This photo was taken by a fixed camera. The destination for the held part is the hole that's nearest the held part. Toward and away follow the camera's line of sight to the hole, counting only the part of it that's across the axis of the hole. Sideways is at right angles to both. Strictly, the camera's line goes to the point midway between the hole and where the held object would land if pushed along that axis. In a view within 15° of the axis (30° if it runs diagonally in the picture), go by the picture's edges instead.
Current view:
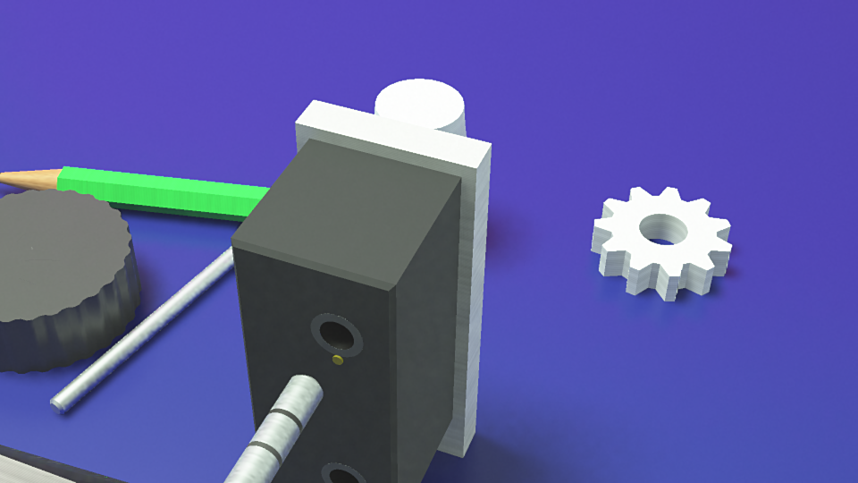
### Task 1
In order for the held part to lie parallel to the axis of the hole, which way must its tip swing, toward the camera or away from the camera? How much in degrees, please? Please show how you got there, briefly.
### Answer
If it were straight, the held part would be seen about 54° from end-on
It's seen about 54° from end-on
Its rear end leans 54 - 54 = 0°
So: 0°

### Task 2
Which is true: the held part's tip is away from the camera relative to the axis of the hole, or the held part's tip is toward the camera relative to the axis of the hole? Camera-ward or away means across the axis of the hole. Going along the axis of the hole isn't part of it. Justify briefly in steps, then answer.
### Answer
Tip at [309, 384], hole at [336, 335]
Gap along the axis ≈ 11.5 mm
Pushed straight in, it lands at [337, 340]
Its miss has a component of 3.8 px away from the camera
Scale that way ≈ 3.49 px/mm
Offset = 3.8 / 3.49 = 1.1 mm
So: away
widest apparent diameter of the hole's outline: 38 px
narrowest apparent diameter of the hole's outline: 24 px
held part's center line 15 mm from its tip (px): [269, 448]
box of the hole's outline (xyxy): [319, 321, 354, 349]
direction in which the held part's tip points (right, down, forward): [0.37, -0.61, 0.70]
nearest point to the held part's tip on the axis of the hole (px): [308, 380]
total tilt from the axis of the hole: 0°
